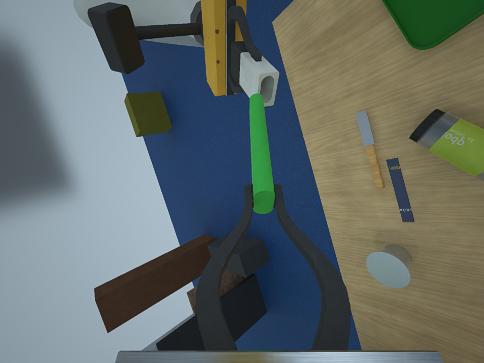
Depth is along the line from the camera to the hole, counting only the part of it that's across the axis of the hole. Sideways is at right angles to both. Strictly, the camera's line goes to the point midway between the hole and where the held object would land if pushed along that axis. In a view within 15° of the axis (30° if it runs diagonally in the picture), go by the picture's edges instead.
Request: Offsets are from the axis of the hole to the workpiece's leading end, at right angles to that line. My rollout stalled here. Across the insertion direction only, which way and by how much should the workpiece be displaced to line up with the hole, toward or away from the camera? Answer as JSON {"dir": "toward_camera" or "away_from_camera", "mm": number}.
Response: {"dir": "toward_camera", "mm": 2.1}
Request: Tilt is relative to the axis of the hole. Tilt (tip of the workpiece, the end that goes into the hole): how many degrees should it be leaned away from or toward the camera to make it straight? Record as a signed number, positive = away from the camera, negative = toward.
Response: -13°
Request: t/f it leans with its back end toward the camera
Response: true
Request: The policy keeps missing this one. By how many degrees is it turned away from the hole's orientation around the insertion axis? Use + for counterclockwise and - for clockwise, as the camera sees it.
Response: 4°
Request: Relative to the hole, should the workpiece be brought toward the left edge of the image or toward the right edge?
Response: It should be brought toward the right edge.
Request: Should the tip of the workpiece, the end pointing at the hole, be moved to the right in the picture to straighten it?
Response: No
